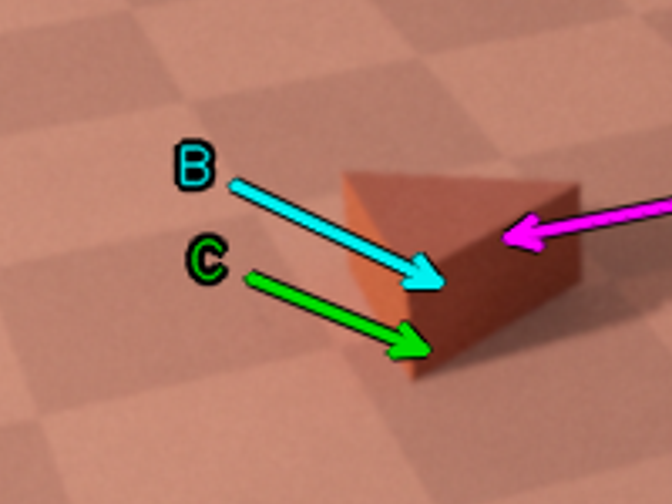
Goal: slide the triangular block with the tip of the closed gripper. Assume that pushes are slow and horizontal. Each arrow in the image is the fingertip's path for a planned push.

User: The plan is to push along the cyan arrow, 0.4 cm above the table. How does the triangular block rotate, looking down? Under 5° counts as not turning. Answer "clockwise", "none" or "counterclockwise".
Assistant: counterclockwise
